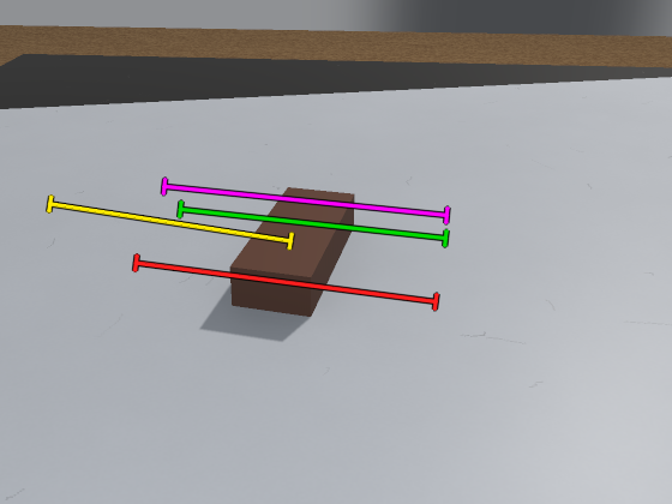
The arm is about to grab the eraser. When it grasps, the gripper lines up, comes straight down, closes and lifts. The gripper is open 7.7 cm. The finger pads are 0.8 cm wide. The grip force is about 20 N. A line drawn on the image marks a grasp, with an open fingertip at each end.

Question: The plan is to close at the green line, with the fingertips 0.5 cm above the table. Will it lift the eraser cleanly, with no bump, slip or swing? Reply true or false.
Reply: true
